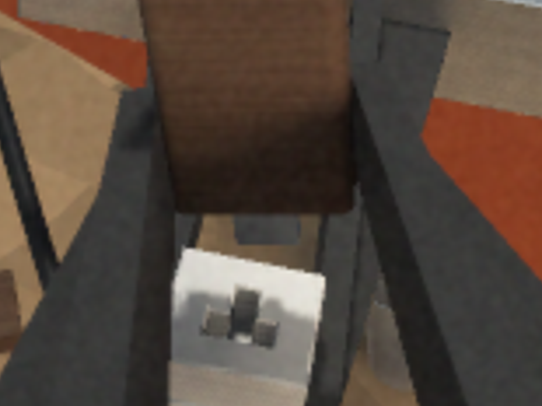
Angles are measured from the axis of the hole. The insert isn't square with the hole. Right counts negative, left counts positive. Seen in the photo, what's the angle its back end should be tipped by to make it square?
-13°
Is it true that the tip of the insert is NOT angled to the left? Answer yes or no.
yes
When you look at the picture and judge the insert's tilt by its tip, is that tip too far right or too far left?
The tip is too far right.
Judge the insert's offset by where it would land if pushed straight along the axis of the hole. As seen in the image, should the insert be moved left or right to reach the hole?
Left
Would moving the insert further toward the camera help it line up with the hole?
Yes
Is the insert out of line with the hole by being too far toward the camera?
No
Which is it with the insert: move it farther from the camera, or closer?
Move it closer to the camera, 4.7 mm.
